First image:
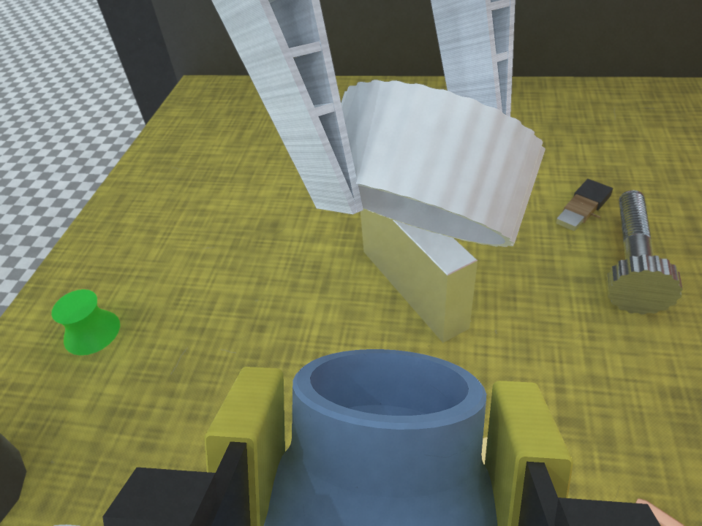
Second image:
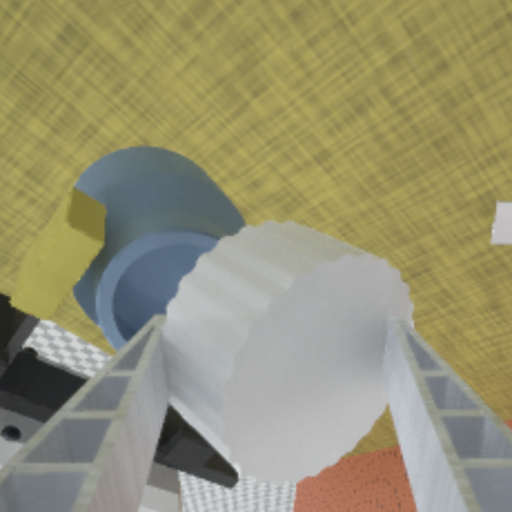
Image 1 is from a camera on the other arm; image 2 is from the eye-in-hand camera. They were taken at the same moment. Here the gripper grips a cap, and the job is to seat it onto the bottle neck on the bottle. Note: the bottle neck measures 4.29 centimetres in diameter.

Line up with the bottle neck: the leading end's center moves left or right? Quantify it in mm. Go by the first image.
left, 3 mm
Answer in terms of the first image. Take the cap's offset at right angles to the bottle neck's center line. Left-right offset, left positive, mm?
-3 mm
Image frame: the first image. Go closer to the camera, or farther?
Closer.
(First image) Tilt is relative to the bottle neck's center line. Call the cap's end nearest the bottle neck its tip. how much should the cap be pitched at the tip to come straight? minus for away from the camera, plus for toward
-12.7°
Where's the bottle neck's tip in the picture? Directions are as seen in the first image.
(388, 380)
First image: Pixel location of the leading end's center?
(412, 214)
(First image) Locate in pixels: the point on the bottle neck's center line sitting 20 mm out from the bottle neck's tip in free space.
(393, 293)
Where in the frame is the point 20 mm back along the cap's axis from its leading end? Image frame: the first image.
(438, 135)
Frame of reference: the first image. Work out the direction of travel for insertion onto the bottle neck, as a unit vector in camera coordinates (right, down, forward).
[-0.03, 0.98, 0.18]
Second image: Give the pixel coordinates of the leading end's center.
(261, 331)
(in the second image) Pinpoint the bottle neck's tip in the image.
(181, 306)
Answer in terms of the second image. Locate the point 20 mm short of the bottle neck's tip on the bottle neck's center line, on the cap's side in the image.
(194, 341)
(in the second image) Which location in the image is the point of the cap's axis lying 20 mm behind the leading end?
(322, 372)
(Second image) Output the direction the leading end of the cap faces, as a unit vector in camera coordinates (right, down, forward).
[-0.65, -0.42, 0.64]
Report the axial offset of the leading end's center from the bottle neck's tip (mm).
36 mm
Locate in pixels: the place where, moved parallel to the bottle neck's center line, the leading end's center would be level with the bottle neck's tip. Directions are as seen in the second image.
(223, 269)
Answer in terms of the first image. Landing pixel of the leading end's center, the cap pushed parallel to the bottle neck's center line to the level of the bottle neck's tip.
(404, 358)
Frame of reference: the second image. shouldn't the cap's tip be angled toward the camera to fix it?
no
